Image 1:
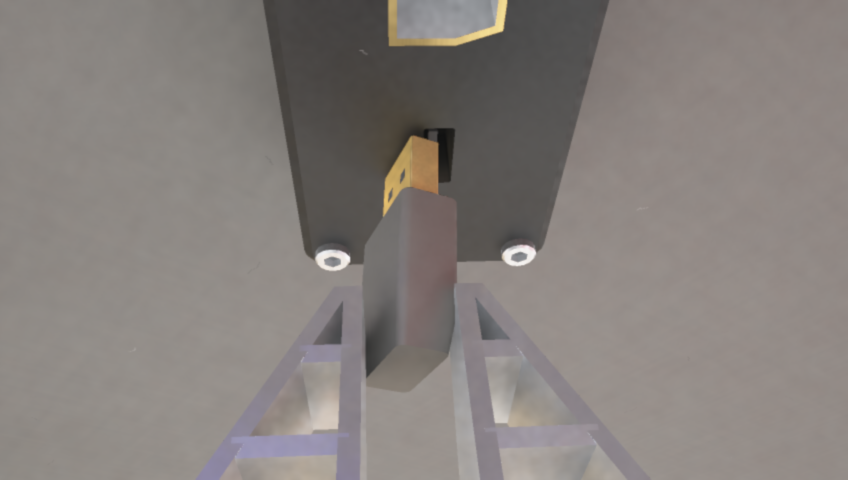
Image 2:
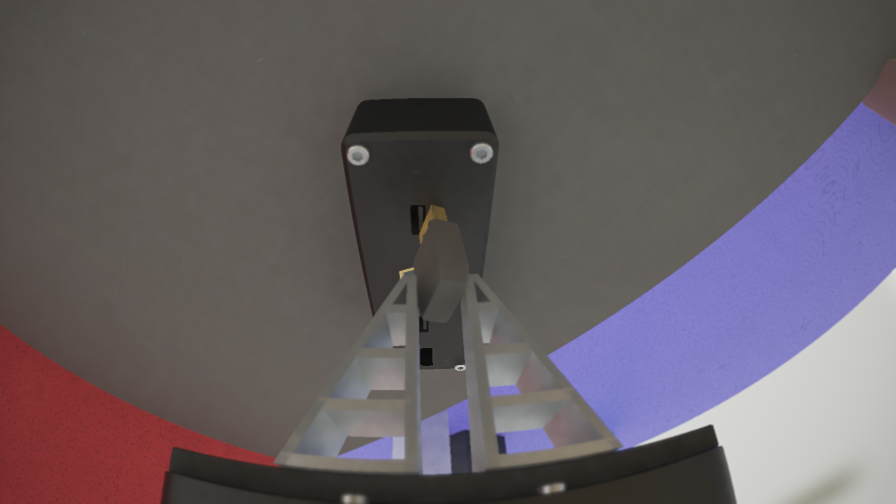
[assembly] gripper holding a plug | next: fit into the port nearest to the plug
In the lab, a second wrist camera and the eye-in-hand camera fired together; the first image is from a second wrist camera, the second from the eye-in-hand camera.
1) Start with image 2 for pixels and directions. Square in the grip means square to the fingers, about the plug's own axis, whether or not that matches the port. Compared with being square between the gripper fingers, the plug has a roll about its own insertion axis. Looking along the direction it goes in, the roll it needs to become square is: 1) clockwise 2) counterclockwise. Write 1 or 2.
2

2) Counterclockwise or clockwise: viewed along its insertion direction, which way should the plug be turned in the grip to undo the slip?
It should be turned counterclockwise in the grip.

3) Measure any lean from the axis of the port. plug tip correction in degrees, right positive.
4

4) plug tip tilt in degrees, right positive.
-4

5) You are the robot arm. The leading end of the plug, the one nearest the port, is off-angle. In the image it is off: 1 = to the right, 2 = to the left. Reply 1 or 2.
2

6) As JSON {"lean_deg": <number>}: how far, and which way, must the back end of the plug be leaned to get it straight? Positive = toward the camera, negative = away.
{"lean_deg": -5}

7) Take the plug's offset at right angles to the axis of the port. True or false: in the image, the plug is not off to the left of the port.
True

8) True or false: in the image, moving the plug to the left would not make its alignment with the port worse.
True

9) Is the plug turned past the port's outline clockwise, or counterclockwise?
clockwise

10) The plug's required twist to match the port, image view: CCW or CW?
CCW

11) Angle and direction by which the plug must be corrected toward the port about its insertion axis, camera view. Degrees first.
21° counterclockwise
